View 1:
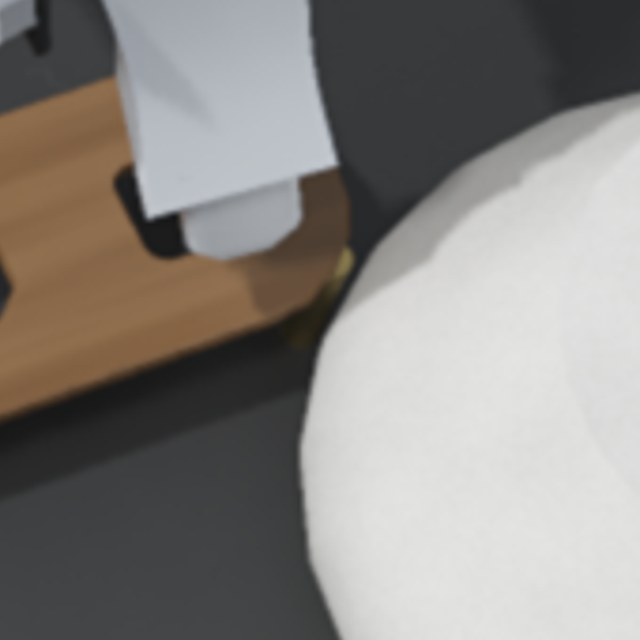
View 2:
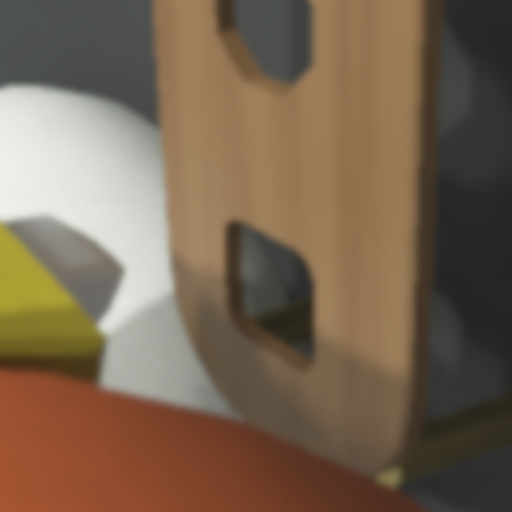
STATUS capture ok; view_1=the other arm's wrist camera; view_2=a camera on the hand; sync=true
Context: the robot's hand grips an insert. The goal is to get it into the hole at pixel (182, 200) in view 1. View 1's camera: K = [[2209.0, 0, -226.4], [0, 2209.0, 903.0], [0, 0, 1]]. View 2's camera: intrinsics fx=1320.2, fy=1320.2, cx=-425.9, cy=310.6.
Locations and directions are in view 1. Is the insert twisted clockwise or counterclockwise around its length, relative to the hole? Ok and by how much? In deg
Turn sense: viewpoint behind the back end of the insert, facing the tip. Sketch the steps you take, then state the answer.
Across its tip, its midline runs from x=210, y=237 to x=273, y=219
Matched to the hole, that would run from x=212, y=243 to x=270, y=213
So it's rolled about 15° clockwise
Final answer: Clockwise, 15°
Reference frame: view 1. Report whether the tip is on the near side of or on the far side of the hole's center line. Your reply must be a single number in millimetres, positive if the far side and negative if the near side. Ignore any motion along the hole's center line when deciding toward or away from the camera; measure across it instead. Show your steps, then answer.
View 1: tip at x=241, y=228, hole at x=182, y=200
View 2: tip at x=97, y=275, hole at x=267, y=294
Let g be the gap along the axis, d the offset away from view 1's camera, and s the offset to the right in view 1
s ≈ 7.5 mm
In view 1 it looks -1.3 mm out along the axis: 0.6 g + 0.8 d - 0.02 s = -1.3
In view 2 it looks 15.4 mm out along the axis: 0.86 g - 0.12 d + 0.49 s = 15.4
Solving: g = 12.2 mm, d = -10.6 mm
Final answer: -10.6
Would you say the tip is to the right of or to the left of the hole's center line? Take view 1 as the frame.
Right
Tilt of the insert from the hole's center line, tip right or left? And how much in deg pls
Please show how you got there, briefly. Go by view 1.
Tip at x=241, y=228
30 mm back along its center line: x=212, y=44
If it were straight, that would be at x=303, y=53
The difference has a component of 89.4 px left
At about 9.85 px/mm, that's 89.4 / 9.85 = 9.1 mm
Its back end leans asin(9.1 / 30) = 18° that way, so its tip points right
Final answer: Right, 18°
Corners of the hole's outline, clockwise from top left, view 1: x=104, y=172, x=211, y=134, x=262, y=229, x=154, y=267
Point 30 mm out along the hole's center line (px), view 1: x=233, y=33
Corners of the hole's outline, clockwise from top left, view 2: x=222, y=211, x=314, y=259, x=315, y=381, x=227, y=324
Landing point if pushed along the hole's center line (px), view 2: x=193, y=243
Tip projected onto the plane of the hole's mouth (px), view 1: x=220, y=288
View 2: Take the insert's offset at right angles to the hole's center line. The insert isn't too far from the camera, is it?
Yes, it is.
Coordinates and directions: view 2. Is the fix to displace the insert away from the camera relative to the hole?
No
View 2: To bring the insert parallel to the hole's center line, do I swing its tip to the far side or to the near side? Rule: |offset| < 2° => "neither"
Near side
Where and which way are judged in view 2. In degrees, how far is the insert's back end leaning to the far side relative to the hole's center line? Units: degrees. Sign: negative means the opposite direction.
-17
